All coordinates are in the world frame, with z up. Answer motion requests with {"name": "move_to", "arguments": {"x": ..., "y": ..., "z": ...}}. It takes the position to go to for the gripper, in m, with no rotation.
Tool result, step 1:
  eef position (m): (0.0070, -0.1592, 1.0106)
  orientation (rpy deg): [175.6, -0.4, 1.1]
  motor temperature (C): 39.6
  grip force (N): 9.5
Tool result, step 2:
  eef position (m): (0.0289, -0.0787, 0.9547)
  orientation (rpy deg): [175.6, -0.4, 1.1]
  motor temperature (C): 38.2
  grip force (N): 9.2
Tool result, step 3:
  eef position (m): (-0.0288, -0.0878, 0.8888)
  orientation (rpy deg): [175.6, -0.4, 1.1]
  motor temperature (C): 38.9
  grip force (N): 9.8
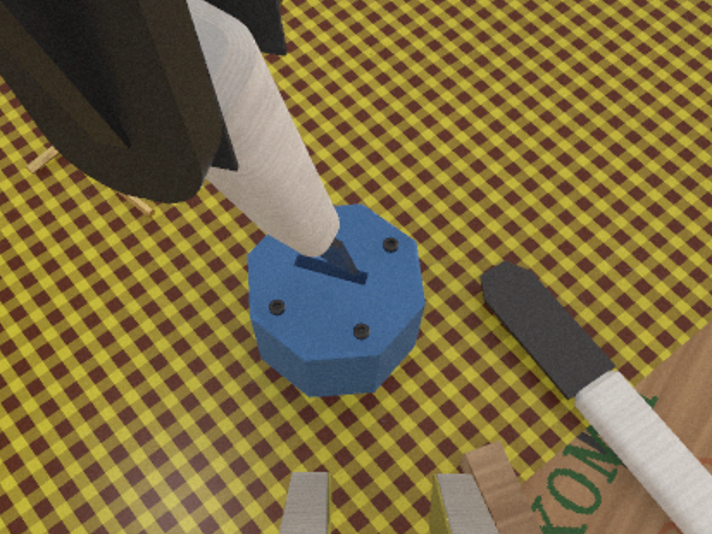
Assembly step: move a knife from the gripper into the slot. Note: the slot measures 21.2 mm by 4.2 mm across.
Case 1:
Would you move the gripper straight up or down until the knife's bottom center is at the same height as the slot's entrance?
{"name": "move_to", "arguments": {"x": -0.0288, "y": -0.0878, "z": 0.8766}}
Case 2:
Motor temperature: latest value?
38.9 C
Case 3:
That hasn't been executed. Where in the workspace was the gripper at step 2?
(0.0289, -0.0787, 0.9547)
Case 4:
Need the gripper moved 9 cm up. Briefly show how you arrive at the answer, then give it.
Now at (-0.0288, -0.0878, 0.8888)
Move by (0.0000, 0.0000, 0.0900)
x: -0.0288 + 0.0000 = -0.0288
y: -0.0878 + 0.0000 = -0.0878
z: 0.8888 + 0.0900 = 0.9788
Final answer: {"name": "move_to", "arguments": {"x": -0.0288, "y": -0.0878, "z": 0.9788}}
